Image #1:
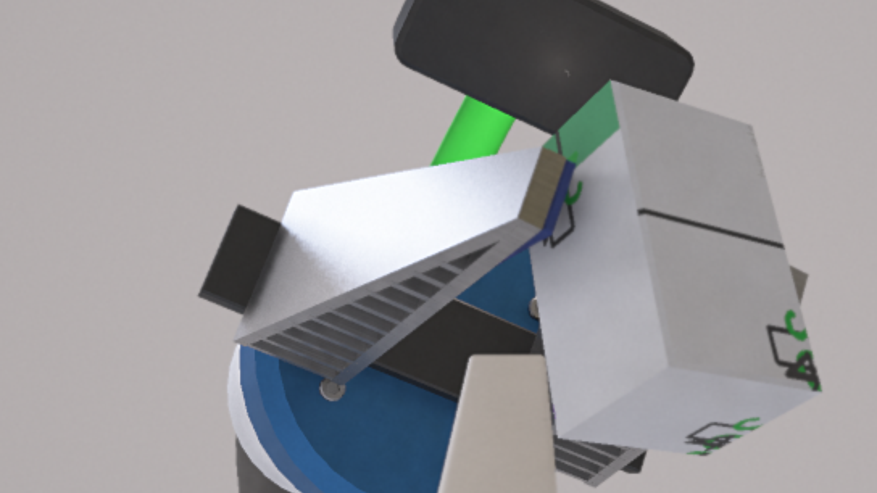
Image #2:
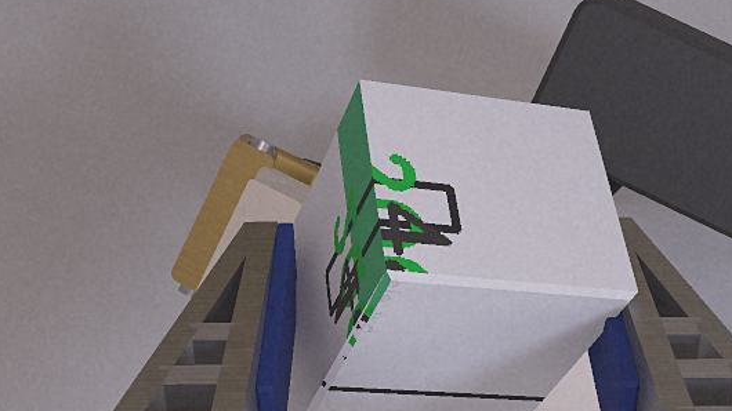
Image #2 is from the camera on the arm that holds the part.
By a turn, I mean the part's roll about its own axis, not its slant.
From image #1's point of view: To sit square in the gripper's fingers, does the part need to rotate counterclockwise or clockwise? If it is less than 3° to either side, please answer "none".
clockwise
